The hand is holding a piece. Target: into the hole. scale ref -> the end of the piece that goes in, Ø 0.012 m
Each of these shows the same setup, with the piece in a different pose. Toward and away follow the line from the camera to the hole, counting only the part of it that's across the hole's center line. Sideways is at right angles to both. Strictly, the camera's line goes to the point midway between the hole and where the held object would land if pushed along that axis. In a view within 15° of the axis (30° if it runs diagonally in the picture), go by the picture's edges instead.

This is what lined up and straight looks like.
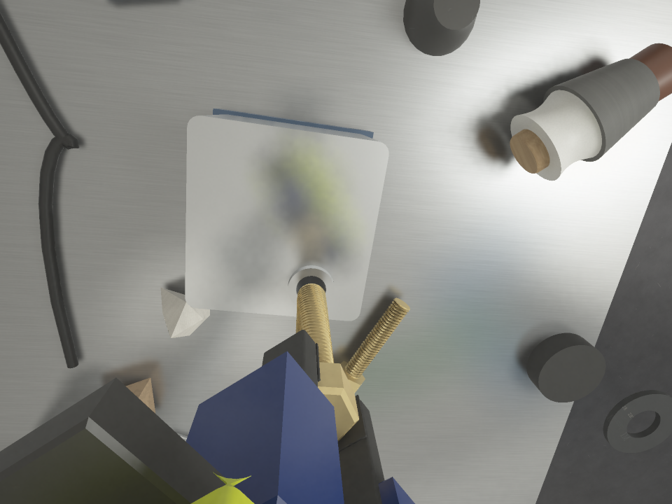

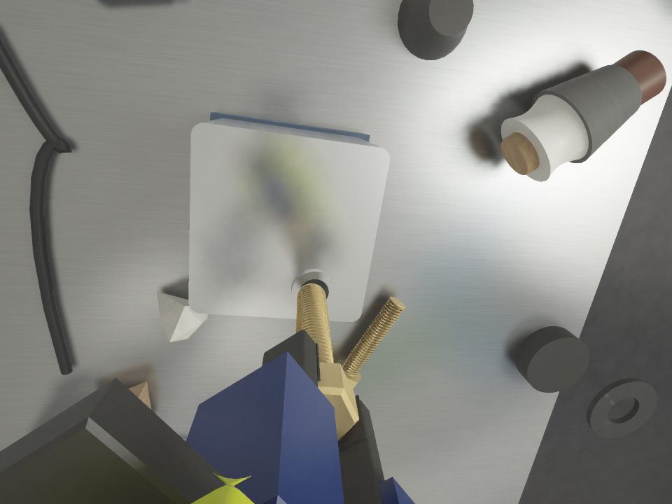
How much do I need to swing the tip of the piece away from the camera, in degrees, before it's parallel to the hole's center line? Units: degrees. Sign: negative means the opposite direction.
-1
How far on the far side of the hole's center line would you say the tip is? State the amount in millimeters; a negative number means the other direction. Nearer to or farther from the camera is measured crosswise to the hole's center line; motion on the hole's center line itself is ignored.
-2.8
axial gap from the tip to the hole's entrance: 8.1 mm

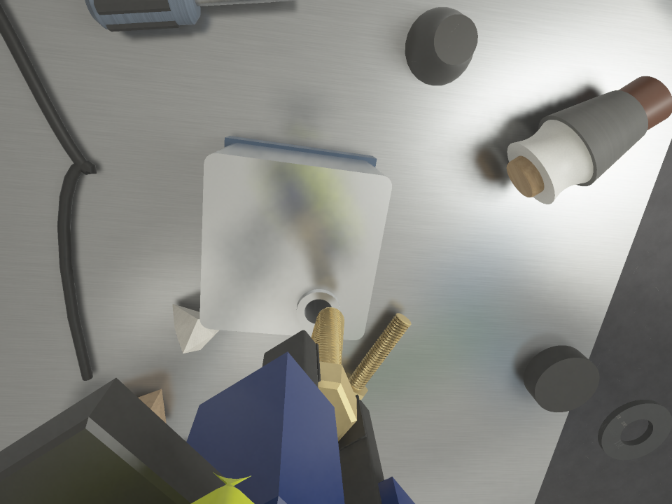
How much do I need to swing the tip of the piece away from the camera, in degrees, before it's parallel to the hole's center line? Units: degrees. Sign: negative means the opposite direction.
-11
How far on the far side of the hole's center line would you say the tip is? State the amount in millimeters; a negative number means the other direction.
-2.5
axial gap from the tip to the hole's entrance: 12.8 mm

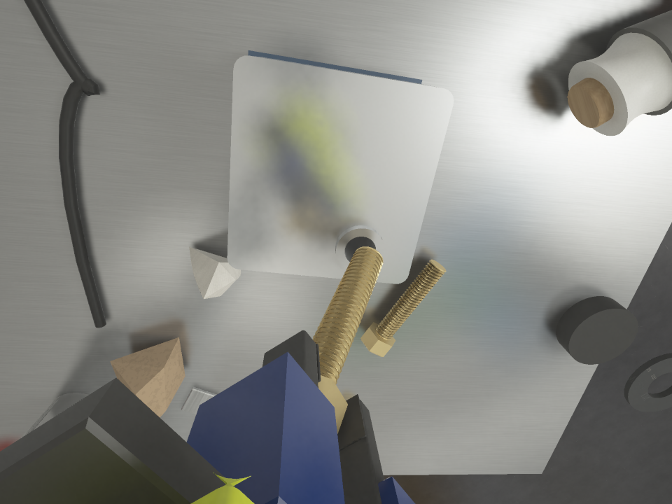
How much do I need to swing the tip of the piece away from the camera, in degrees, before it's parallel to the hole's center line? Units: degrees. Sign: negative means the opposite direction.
7
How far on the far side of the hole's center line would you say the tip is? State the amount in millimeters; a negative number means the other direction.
-0.7
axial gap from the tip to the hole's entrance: 9.1 mm

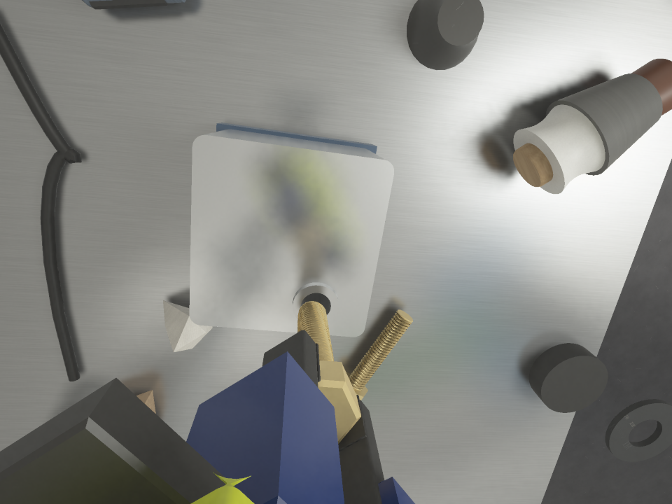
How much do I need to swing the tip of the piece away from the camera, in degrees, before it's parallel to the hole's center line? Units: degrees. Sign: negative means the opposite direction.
-8
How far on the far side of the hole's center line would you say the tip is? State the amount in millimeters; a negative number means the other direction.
1.4
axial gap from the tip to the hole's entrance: 3.5 mm

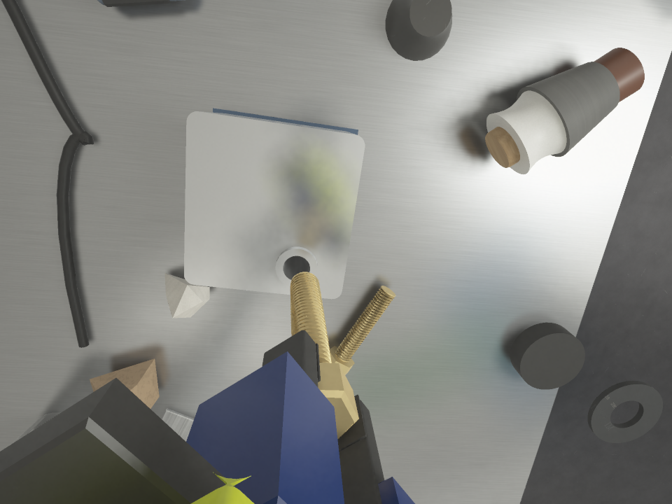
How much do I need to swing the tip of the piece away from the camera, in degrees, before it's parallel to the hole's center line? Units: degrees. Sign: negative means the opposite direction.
6
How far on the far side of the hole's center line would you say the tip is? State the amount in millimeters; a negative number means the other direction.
-4.0
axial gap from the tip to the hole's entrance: 26.8 mm

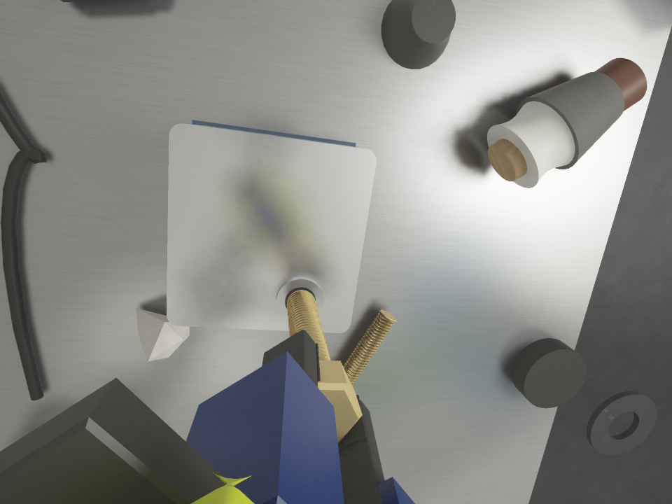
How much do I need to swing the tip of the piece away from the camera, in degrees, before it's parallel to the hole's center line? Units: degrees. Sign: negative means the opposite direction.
0
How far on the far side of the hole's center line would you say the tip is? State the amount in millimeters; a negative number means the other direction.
0.4
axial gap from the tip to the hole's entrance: 0.2 mm

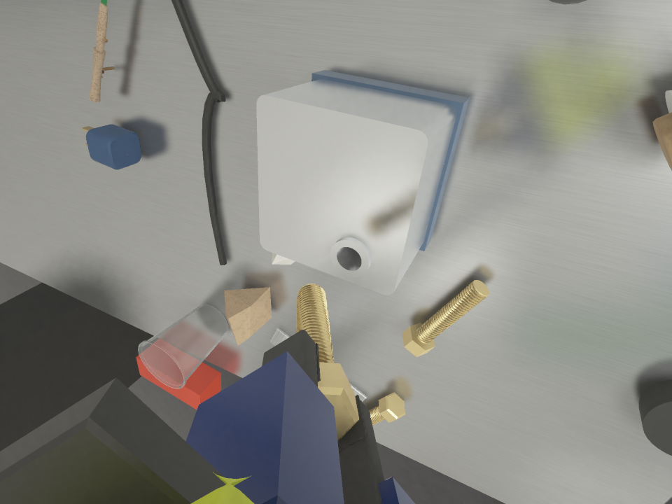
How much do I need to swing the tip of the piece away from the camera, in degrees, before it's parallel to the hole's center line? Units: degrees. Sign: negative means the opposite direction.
-28
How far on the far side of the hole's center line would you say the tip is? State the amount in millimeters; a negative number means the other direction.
2.8
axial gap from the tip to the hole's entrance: 30.7 mm
